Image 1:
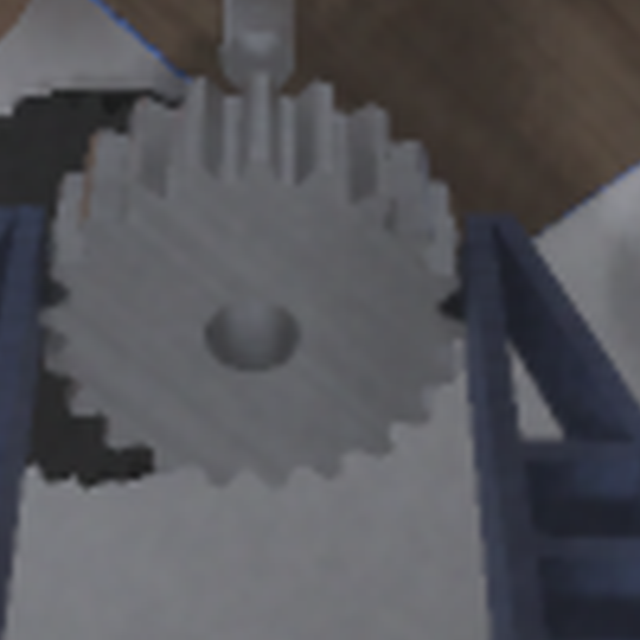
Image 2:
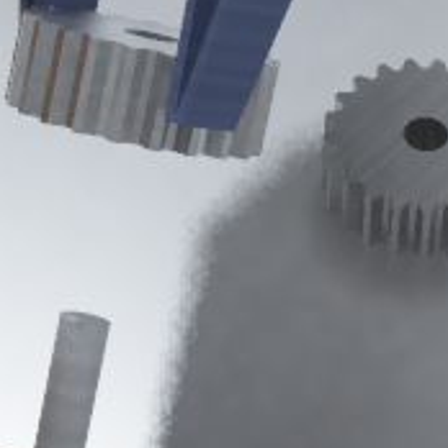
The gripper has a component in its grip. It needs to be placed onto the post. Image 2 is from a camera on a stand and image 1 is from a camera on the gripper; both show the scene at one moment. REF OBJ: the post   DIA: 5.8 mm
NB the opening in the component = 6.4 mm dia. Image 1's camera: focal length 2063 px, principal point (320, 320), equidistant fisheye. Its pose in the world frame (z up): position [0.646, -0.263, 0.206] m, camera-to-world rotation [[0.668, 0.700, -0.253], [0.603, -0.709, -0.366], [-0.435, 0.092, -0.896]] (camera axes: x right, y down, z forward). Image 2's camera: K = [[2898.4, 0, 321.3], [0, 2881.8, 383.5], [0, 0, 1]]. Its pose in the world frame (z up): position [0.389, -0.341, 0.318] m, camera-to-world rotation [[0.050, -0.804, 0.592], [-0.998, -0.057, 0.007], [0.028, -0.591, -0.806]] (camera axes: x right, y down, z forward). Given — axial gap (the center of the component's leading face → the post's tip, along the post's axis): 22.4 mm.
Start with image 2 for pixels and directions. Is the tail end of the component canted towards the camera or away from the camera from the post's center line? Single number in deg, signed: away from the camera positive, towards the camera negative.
+0.2
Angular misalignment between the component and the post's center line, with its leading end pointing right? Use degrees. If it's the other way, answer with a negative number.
-0.4
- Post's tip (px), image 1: (257, 62)
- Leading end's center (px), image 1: (254, 243)
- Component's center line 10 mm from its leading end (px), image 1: (252, 332)
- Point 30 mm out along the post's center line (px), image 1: (252, 294)
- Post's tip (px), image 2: (85, 318)
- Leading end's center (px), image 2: (133, 126)
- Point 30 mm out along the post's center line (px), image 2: (136, 58)
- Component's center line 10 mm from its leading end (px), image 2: (151, 38)
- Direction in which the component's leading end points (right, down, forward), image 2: [-0.21, 0.95, 0.22]
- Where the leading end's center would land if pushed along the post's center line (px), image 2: (95, 318)
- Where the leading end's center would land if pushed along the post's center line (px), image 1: (258, 76)
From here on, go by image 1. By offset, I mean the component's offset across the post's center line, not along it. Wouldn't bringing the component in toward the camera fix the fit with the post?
Yes
